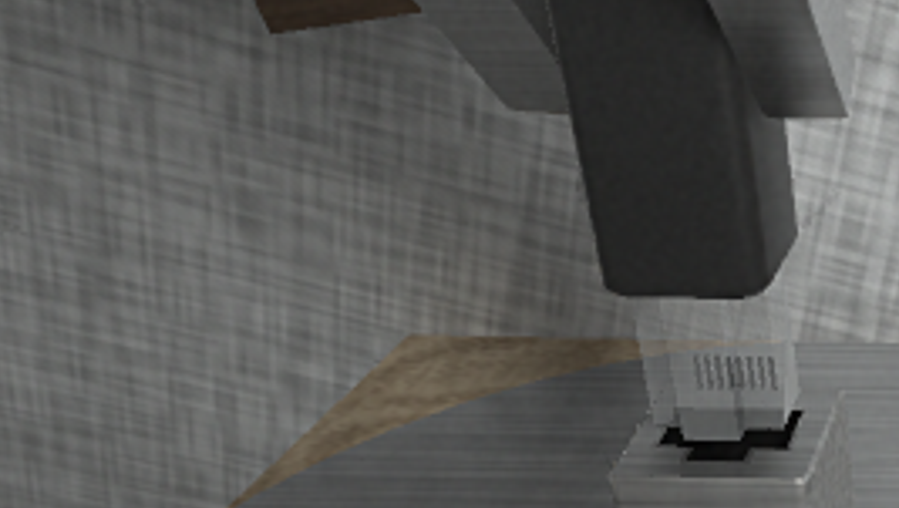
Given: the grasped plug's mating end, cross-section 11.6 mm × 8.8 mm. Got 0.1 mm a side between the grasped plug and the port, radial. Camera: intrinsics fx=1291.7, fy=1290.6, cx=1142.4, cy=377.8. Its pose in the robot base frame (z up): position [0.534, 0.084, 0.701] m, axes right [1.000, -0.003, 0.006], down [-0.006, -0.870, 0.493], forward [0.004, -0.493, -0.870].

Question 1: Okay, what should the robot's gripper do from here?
It's lined up and straight, so push it straight in.
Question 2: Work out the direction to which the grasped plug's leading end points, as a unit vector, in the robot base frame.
[-0.03, -1.00, 0.00]
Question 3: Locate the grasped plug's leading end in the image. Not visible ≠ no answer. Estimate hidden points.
(729, 410)
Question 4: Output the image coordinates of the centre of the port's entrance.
(731, 428)
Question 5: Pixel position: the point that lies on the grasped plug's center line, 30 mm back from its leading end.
(679, 96)
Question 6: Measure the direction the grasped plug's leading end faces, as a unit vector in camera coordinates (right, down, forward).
[-0.02, 0.87, 0.49]
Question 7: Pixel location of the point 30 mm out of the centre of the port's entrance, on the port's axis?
(683, 118)
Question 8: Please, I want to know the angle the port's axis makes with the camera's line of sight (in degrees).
59 deg
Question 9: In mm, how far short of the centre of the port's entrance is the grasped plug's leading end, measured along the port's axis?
2 mm
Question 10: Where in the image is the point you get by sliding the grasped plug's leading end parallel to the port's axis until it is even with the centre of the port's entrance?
(731, 428)
